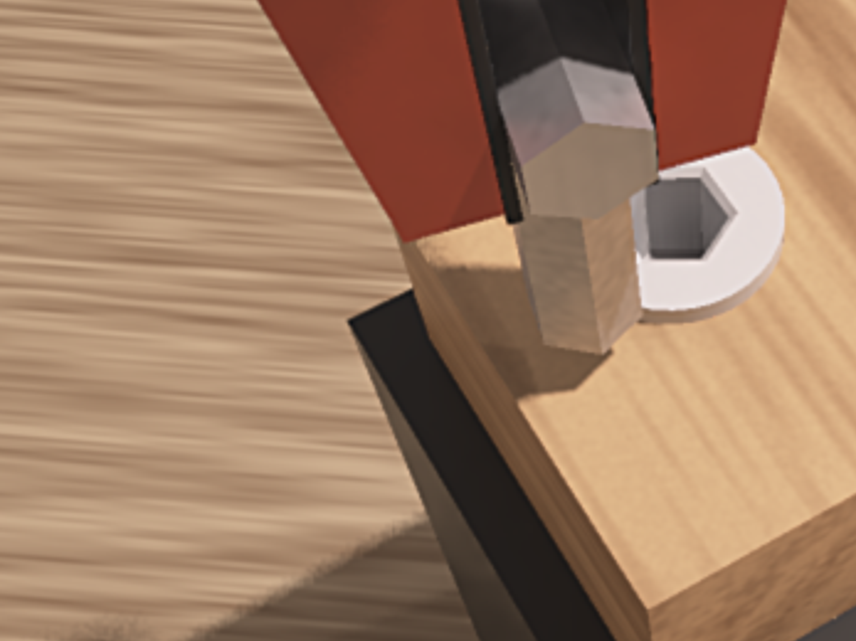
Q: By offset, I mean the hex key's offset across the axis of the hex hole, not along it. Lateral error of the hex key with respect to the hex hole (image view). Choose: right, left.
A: Left
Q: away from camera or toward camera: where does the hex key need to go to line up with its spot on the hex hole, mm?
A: away from camera, 10 mm
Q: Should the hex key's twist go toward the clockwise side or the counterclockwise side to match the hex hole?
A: counterclockwise
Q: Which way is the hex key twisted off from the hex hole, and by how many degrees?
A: Clockwise, 12°
